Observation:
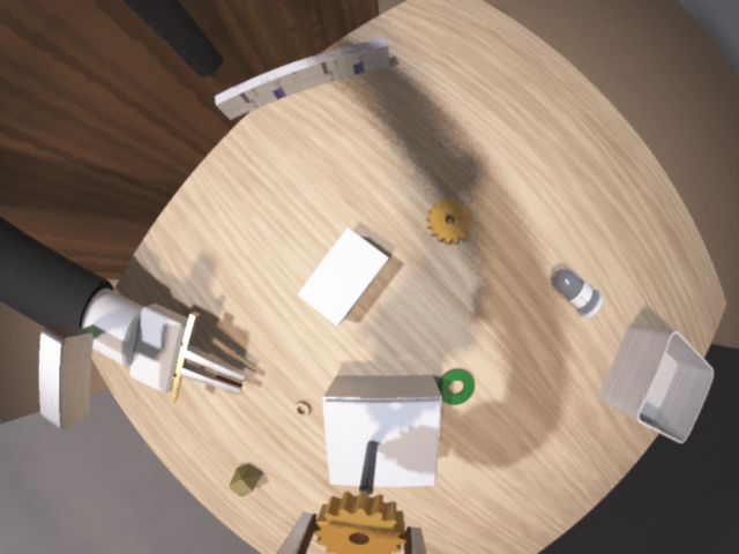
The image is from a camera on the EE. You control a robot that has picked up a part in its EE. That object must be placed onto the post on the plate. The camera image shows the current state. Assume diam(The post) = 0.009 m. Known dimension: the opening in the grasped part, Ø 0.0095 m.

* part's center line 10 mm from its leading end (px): x=359, y=534
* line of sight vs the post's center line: 40°
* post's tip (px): x=366, y=491
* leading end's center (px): x=361, y=520
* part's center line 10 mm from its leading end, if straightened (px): x=359, y=534

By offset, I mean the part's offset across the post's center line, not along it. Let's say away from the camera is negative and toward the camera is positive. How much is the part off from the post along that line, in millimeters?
+10 mm
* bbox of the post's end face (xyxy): [359, 486, 372, 495]
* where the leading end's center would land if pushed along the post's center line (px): x=367, y=478
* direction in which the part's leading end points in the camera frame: [0.08, 0.02, 1.00]
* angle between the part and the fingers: 2°
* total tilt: 0°
